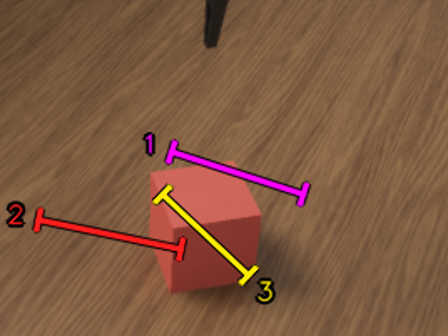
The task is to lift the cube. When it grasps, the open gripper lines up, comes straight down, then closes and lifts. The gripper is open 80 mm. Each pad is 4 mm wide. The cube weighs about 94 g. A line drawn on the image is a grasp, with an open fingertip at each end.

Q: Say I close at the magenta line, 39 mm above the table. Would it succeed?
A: No.
